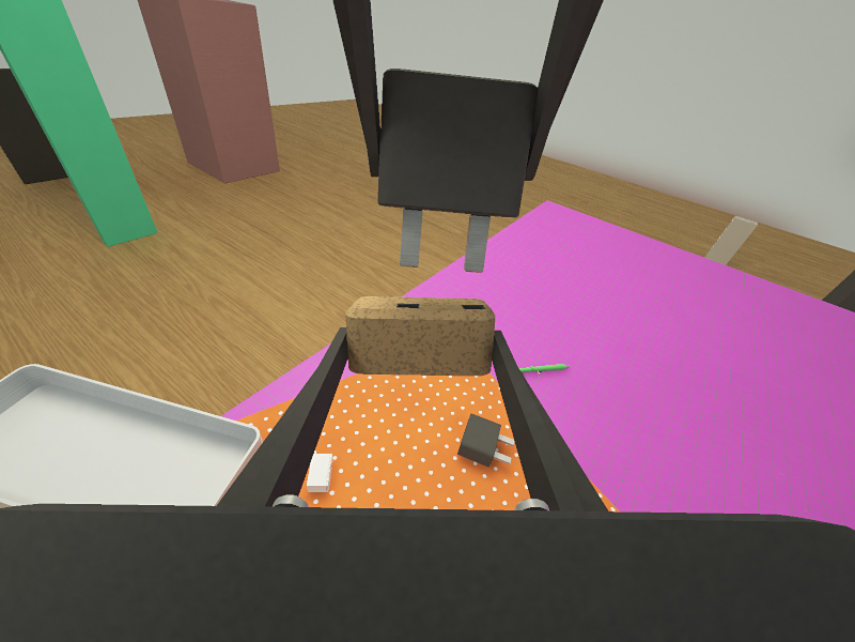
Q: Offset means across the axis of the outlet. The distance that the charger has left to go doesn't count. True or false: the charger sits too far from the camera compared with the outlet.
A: True
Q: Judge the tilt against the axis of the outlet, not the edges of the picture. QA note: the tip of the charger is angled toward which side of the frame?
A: Left
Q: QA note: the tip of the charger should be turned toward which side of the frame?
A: Right
